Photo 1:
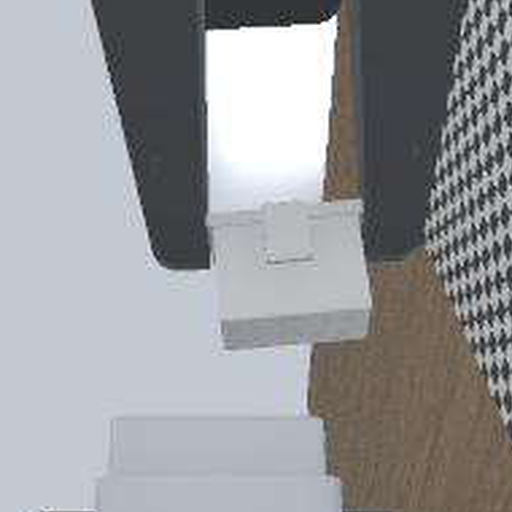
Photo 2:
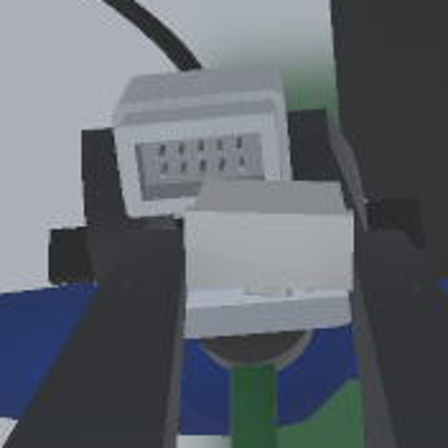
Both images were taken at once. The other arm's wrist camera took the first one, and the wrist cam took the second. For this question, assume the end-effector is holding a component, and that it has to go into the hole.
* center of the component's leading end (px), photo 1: (295, 330)
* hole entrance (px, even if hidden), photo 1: (215, 431)
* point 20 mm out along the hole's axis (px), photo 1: (213, 280)
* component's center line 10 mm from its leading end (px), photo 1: (287, 261)
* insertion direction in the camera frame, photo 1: [0.00, 0.94, -0.33]
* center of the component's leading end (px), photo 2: (271, 210)
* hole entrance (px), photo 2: (200, 167)
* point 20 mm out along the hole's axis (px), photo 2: (192, 225)
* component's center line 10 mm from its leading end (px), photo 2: (269, 235)
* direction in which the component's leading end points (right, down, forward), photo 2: [0.08, -0.14, 0.99]
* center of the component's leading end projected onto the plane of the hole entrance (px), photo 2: (268, 175)
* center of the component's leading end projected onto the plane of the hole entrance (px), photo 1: (299, 426)
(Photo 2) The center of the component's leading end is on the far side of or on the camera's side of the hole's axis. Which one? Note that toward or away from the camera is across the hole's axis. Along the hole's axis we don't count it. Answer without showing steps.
far side
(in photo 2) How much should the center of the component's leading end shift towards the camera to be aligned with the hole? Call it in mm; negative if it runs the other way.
1.2
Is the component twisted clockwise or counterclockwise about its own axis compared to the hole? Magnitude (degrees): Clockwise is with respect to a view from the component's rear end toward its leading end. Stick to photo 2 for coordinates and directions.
6° clockwise
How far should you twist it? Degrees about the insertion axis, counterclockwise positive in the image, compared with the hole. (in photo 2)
+6
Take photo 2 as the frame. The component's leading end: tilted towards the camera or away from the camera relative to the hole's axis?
away
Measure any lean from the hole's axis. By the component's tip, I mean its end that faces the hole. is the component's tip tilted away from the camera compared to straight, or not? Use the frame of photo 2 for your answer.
yes
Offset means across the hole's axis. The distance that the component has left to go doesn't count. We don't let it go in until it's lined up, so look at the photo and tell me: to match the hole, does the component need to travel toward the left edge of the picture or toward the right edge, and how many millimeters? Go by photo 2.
Toward the left edge, 10.1 mm
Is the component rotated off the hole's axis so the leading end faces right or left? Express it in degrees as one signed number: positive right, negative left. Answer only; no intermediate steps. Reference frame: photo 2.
3
